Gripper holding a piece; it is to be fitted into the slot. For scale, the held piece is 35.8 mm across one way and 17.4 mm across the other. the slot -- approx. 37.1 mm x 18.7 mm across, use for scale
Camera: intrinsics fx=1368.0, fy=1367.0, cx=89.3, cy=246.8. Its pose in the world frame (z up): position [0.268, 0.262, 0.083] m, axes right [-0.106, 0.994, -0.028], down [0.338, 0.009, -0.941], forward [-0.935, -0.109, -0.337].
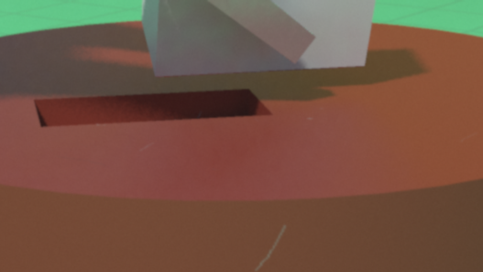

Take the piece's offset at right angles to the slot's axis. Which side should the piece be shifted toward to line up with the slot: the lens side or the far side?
the lens side
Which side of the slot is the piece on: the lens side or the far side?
the far side
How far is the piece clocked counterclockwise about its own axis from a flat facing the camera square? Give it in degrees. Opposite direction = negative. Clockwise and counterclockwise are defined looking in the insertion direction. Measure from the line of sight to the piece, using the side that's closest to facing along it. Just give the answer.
14.1
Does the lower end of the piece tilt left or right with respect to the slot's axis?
left
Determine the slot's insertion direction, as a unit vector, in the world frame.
[0.00, 0.00, -1.00]
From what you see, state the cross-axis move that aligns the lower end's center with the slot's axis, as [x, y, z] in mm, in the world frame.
[17.1, -16.5, 0.0]
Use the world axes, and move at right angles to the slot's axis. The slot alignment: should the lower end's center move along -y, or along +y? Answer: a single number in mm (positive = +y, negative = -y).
-16.5
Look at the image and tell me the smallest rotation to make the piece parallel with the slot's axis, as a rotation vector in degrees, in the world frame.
[4, -21, 0]
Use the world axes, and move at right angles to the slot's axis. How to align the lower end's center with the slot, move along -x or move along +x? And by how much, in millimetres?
17.1 mm +x
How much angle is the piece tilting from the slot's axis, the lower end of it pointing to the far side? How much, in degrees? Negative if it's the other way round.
21.6
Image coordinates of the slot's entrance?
[149, 107]
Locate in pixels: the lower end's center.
[250, 45]
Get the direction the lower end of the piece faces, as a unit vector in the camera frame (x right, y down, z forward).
[-0.01, 0.75, 0.66]
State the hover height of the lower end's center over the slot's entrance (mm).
6.7
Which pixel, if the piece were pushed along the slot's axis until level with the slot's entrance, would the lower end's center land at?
[250, 83]
